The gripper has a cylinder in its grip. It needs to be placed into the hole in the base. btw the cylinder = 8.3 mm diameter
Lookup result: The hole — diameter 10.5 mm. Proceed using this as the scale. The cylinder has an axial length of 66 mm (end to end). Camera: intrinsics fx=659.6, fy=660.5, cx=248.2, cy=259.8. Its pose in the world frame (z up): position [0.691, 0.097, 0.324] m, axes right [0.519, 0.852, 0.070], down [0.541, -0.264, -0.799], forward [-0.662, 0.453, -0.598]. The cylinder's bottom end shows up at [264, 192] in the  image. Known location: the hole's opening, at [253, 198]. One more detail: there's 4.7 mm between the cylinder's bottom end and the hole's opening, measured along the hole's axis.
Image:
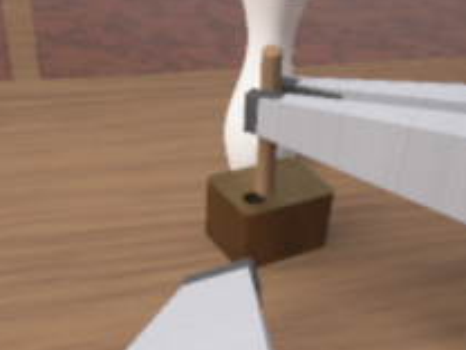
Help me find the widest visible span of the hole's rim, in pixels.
24 px

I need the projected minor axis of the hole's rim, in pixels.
12 px

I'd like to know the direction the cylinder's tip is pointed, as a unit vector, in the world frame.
[-0.07, 0.10, -0.99]

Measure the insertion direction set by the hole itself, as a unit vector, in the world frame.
[0.00, 0.00, -1.00]

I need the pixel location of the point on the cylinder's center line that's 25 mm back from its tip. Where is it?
[267, 143]

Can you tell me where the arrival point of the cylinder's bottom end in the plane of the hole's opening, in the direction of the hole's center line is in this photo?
[264, 201]

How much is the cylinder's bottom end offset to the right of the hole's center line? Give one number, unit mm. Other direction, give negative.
4.7

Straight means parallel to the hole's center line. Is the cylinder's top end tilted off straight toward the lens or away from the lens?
Toward the lens, 6 degrees.

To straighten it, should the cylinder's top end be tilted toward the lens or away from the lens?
Away from the lens, 6 degrees.

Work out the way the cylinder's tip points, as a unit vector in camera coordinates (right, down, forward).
[-0.02, 0.73, 0.68]

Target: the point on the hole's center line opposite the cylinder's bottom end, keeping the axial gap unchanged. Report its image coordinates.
[254, 189]

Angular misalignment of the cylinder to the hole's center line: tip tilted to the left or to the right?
right

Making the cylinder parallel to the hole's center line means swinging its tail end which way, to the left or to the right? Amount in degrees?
right, 2°
